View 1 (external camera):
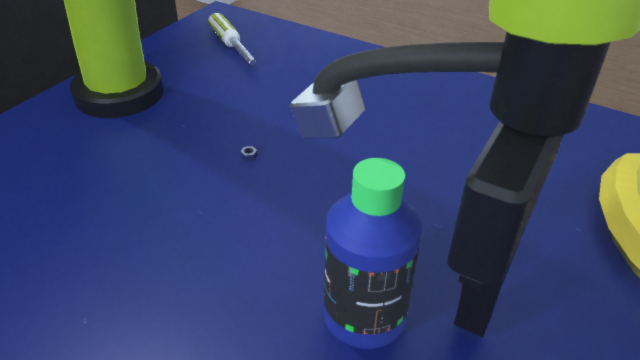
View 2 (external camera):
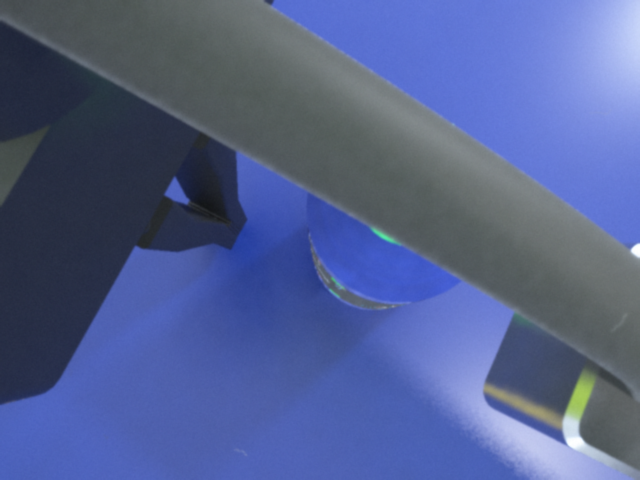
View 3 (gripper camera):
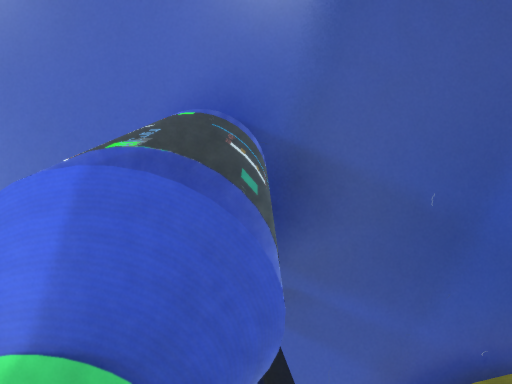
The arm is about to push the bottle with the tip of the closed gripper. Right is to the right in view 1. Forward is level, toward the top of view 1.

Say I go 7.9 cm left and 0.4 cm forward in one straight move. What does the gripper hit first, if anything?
The bottle
